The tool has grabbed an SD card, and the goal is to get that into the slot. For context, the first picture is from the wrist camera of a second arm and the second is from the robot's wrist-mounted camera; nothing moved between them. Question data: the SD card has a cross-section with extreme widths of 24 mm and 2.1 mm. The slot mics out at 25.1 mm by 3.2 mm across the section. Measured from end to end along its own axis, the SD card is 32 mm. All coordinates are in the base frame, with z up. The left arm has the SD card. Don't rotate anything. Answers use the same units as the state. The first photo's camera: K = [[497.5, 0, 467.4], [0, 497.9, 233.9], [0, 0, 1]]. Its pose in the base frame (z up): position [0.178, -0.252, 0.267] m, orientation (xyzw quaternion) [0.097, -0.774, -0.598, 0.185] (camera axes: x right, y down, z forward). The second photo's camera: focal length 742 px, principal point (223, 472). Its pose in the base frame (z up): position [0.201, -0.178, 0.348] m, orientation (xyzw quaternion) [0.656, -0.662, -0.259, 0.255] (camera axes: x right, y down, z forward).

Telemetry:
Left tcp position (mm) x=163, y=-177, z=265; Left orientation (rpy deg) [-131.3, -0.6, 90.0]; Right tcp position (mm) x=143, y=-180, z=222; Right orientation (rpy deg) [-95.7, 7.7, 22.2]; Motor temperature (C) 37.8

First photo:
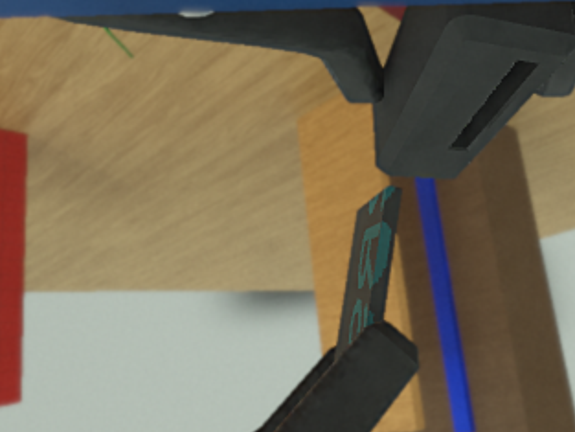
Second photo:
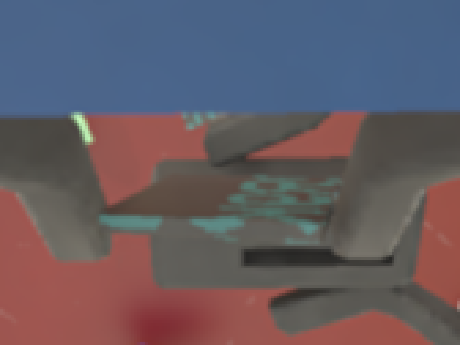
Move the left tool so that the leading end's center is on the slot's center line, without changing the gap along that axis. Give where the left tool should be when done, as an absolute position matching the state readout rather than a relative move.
x=148, y=-188, z=266
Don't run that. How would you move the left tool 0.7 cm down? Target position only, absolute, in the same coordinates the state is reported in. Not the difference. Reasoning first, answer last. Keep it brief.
Now at x=163, y=-177, z=265
Move by x=0, y=0, z=-7
x: 163 + 0 = 163
y: -177 + 0 = -177
z: 265 - 7 = 258
So: x=163, y=-177, z=258
